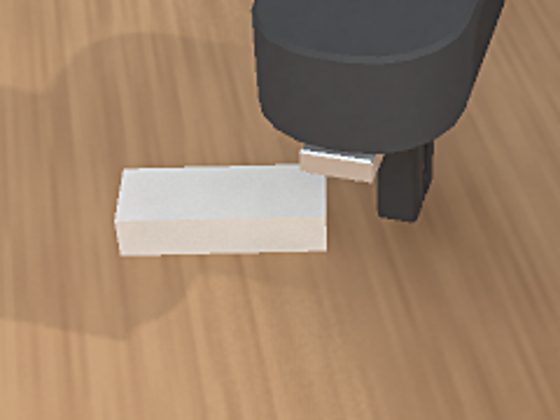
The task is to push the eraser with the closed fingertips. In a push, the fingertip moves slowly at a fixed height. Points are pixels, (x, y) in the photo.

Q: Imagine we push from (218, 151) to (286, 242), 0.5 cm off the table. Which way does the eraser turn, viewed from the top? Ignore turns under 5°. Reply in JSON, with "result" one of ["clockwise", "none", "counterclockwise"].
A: {"result": "clockwise"}
